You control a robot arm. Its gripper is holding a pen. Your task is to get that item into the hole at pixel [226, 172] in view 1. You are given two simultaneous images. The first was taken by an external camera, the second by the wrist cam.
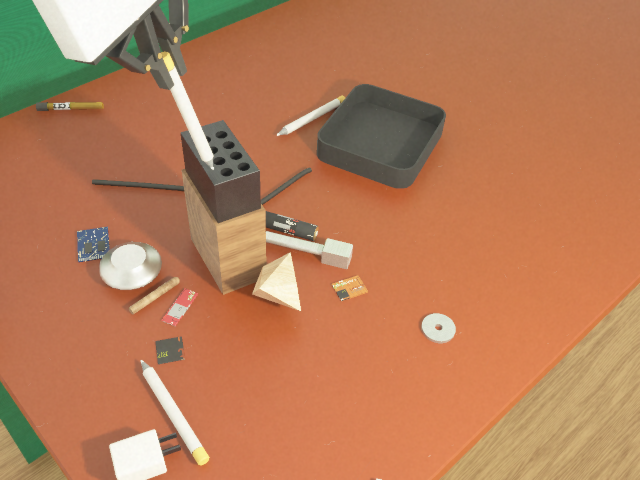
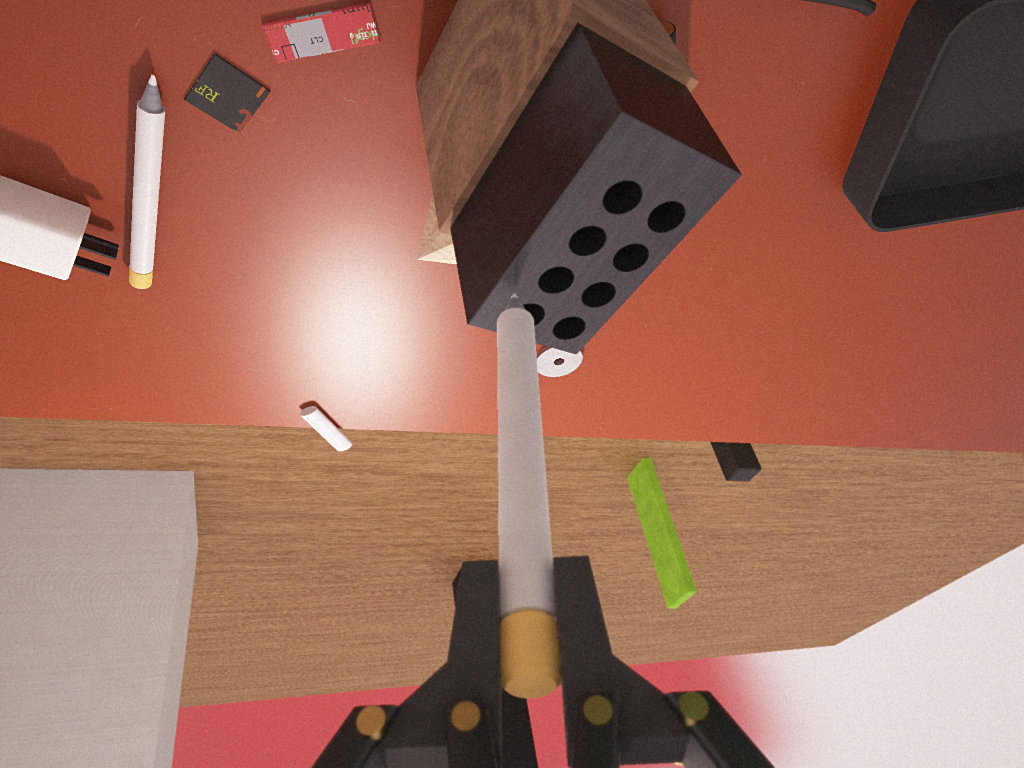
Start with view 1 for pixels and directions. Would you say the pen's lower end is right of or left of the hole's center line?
left
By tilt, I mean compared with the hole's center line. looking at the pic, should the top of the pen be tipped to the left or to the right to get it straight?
right
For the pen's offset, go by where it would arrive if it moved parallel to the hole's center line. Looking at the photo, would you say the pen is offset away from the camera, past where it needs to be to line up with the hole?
Yes
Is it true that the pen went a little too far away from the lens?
Yes
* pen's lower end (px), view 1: (212, 169)
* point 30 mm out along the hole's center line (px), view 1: (224, 146)
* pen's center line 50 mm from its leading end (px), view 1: (194, 127)
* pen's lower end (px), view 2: (514, 294)
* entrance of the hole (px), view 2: (527, 315)
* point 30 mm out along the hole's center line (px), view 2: (546, 387)
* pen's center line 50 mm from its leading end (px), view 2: (518, 403)
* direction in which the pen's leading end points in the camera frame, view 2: [-0.02, -0.65, 0.76]
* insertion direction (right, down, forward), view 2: [-0.17, -0.78, 0.61]
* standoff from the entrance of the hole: 1 mm
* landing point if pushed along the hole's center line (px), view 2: (513, 291)
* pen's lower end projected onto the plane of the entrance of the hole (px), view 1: (212, 170)
